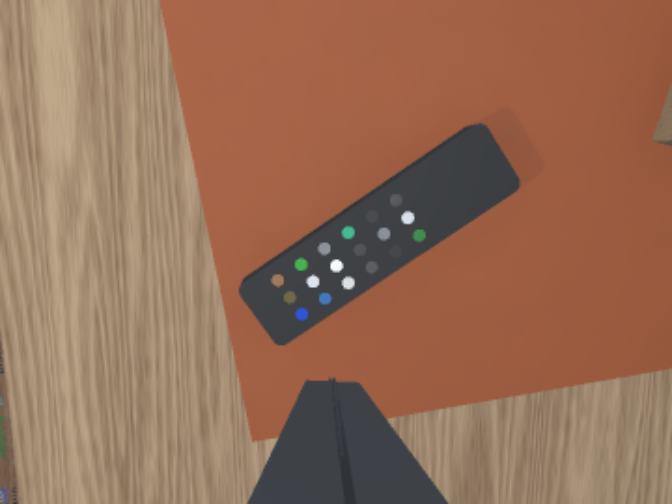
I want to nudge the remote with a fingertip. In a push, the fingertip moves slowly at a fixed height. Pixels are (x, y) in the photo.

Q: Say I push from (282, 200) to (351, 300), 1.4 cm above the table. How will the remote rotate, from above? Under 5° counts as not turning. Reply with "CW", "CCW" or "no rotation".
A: CCW
